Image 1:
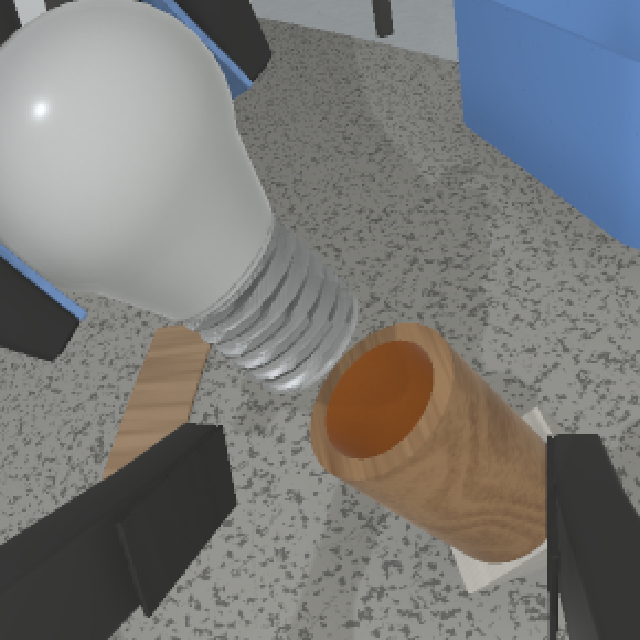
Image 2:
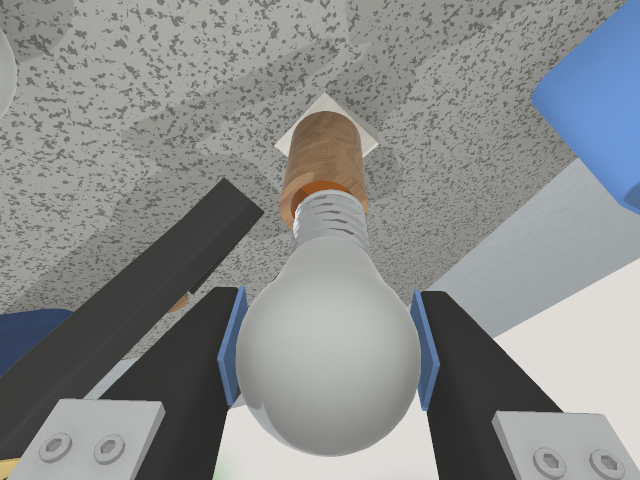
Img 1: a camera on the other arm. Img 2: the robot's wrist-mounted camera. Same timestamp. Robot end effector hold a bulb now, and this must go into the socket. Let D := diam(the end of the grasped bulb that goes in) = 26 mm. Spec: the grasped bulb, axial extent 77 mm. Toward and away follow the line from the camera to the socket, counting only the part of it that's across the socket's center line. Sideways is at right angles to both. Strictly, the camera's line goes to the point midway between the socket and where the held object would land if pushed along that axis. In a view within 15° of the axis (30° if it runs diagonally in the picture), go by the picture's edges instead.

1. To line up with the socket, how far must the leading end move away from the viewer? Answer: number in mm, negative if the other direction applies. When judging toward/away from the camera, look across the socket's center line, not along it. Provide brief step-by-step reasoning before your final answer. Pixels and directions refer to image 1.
Image 1: leading end at (309, 339), socket at (377, 397)
Image 2: leading end at (330, 217), socket at (323, 208)
Let g be the gap along the axis, d the offset away from image 1's camera, and s the offset downward in image 1
s ≈ -0.2 mm
In image 1 it looks 17.2 mm out along the axis: 0.76 g + 0.65 d = 17.2
In image 2 it looks 3.0 mm out along the axis: 0.6 g - 0.76 d - 0.25 s = 3.0
Solving: g = 15.5 mm, d = 8.3 mm
So: -8.3
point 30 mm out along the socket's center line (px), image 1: (275, 311)
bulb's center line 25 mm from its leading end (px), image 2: (329, 267)
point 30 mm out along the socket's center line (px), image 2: (321, 261)
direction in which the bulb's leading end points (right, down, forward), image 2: [0.04, -0.66, 0.75]
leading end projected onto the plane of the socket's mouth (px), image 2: (331, 193)
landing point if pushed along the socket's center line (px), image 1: (357, 380)
